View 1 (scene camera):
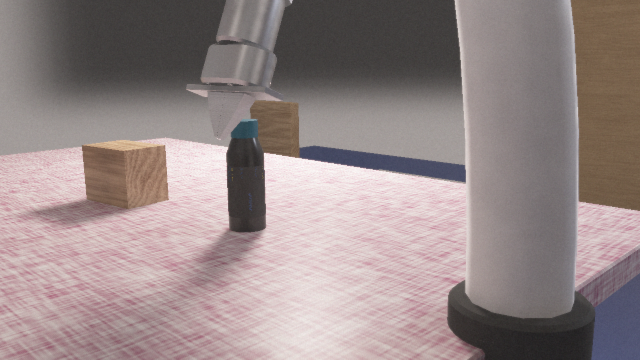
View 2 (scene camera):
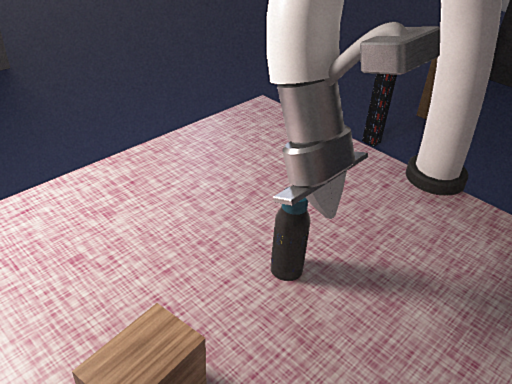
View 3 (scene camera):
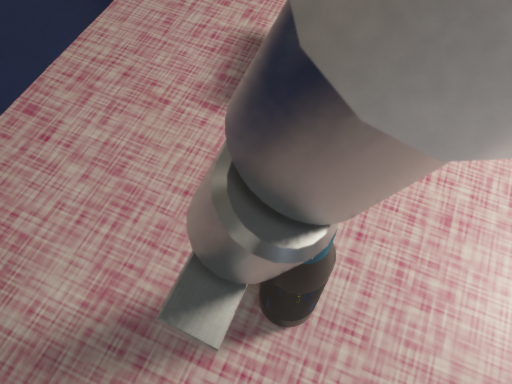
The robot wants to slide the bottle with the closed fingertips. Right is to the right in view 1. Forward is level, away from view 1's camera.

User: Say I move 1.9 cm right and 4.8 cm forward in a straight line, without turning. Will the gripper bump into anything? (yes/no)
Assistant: yes
